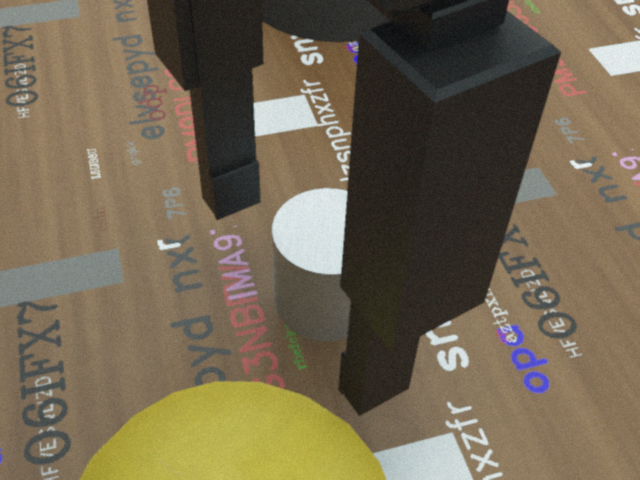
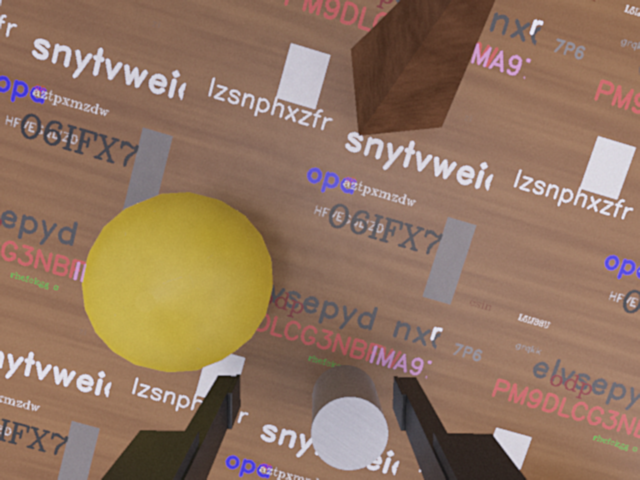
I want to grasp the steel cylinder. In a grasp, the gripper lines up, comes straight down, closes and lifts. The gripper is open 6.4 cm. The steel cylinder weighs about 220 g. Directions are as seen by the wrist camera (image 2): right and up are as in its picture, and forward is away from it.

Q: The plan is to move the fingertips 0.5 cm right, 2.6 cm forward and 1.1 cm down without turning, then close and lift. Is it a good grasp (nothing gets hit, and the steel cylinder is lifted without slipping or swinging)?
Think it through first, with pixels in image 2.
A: Open fingertips: (262, 391) and (392, 393)
Their height above the table: 0.9 cm
Way in: clear.
The fingers overlap it by 2.4 cm from their tips.
Width at the pads: 3.2 cm
Once gripped, the pads press on it head-on.
Weight: about 220 g
Center of mass: (346, 413), 0.7 cm horizontally from the middle of where it's gripped
The pads can hold that.
Answer: Yes.

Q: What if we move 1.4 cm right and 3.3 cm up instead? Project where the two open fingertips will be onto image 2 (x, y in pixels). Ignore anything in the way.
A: (274, 310) and (425, 312)
